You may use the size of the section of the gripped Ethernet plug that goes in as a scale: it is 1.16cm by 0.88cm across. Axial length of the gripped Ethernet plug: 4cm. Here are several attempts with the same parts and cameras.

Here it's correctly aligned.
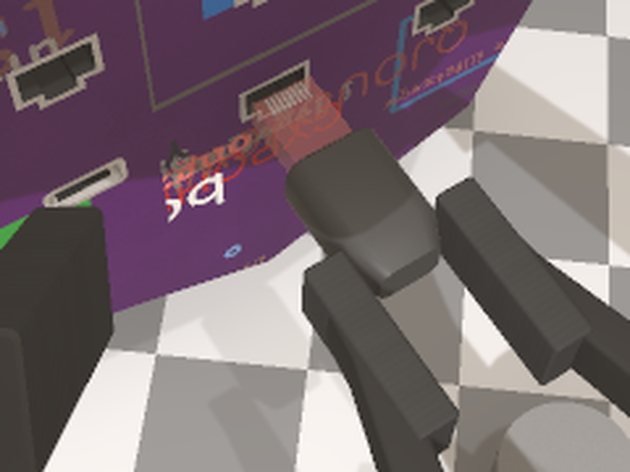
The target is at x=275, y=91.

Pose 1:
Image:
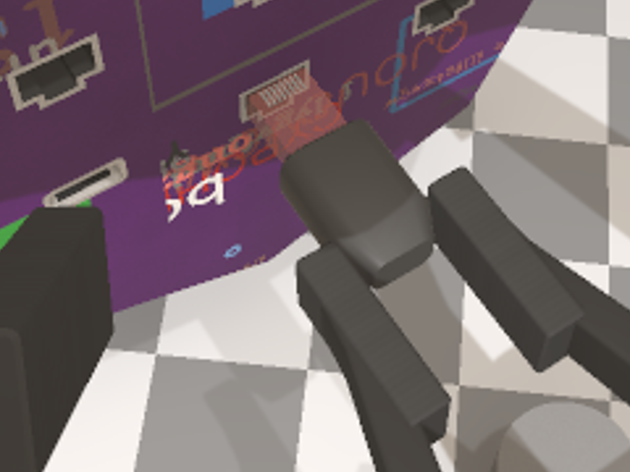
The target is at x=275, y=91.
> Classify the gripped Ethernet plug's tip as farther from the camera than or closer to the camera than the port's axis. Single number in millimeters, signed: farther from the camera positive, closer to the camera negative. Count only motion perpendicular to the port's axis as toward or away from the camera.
0.0

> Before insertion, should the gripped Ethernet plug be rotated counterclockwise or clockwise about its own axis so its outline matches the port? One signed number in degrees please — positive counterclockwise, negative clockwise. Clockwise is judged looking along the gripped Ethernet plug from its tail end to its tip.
0.0

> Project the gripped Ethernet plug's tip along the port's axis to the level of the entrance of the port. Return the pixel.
x=275, y=91

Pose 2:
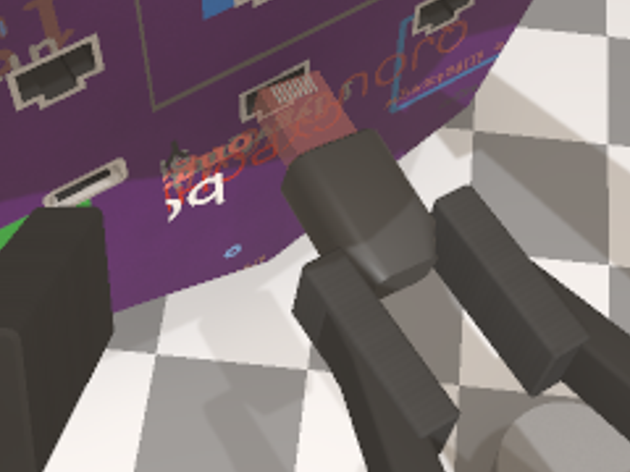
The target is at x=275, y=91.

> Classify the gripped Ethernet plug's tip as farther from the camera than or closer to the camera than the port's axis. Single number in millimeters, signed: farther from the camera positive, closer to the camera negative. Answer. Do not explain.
-4.0

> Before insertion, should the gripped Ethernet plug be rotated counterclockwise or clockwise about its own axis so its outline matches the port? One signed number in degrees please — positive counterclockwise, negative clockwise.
9.4

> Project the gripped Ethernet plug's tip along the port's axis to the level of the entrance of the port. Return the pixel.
x=275, y=77

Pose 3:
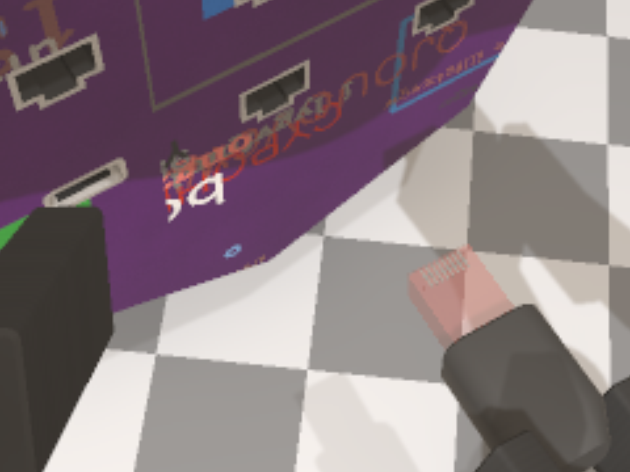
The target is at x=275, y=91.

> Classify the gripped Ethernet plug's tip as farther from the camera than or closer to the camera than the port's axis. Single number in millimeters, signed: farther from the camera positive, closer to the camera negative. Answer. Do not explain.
4.4

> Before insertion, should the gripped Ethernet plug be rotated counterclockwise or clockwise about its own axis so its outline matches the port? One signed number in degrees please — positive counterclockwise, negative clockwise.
-1.6

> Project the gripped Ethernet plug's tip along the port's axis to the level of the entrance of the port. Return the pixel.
x=300, y=87

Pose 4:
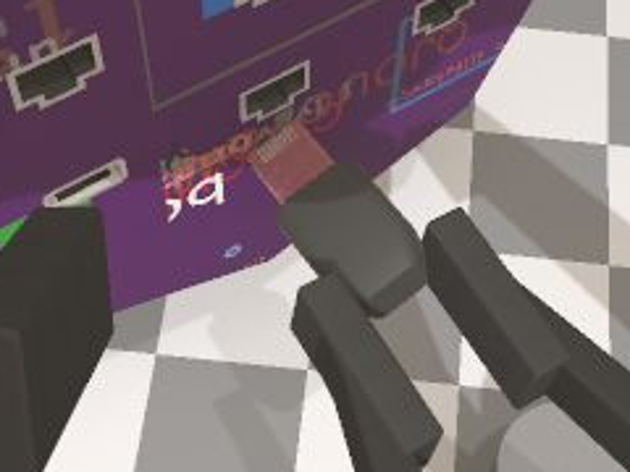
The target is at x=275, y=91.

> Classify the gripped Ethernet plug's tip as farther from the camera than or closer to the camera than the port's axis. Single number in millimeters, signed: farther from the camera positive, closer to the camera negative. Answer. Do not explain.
15.6

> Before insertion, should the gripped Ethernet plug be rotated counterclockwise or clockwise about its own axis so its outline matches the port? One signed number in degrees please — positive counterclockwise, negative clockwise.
-14.4

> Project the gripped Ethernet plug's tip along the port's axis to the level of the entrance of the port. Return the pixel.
x=273, y=142

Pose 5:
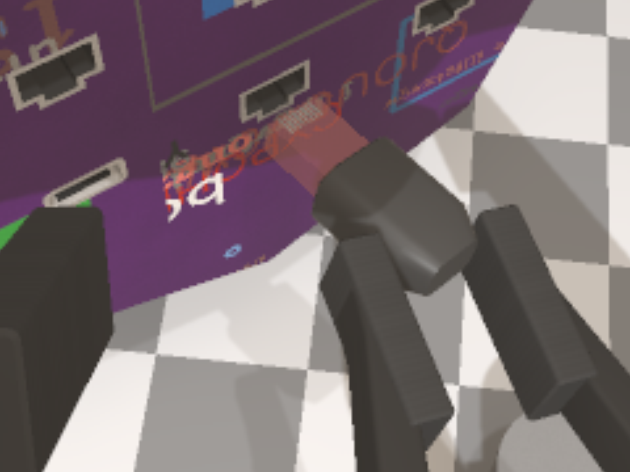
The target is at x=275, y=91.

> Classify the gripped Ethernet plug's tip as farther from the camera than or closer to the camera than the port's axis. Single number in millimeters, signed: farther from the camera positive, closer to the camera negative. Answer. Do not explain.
4.0

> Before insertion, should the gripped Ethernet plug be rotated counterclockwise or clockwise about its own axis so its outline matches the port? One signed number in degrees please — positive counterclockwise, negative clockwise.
12.0

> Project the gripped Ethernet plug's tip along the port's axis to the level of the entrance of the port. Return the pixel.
x=276, y=104

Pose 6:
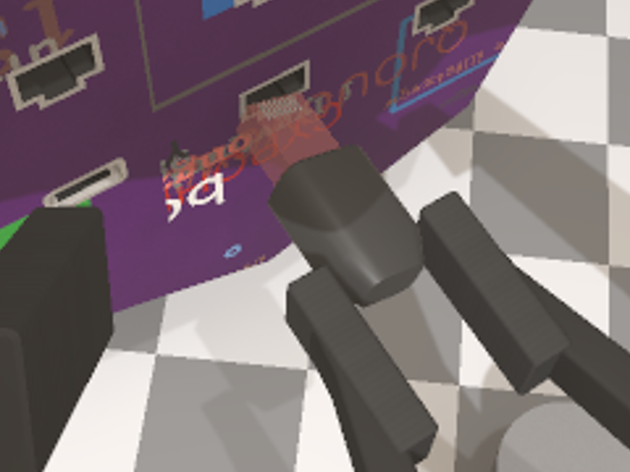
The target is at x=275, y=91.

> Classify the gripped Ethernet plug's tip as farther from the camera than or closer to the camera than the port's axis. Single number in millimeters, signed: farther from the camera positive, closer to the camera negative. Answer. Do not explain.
3.1

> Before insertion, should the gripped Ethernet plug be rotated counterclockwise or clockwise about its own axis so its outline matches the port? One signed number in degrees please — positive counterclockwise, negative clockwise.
21.1

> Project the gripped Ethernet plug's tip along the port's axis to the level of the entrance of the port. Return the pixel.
x=266, y=108

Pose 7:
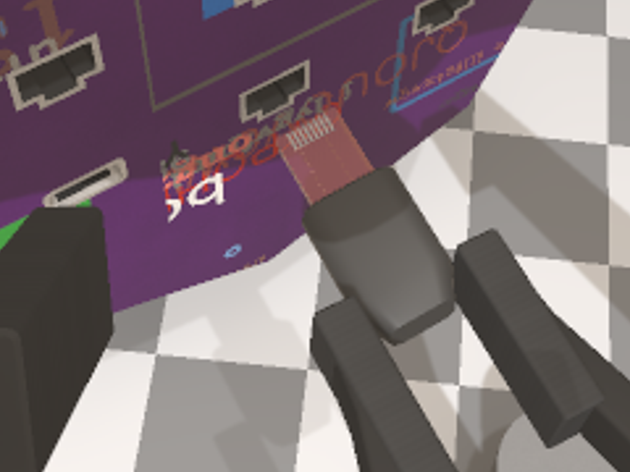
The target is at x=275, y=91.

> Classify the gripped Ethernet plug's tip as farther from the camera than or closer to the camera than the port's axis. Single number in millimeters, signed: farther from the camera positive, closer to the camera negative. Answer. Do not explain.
-1.4

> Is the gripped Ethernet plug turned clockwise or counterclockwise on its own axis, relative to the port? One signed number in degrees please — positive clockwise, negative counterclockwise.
-11.5

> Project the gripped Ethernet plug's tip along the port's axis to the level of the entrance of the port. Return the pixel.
x=275, y=86
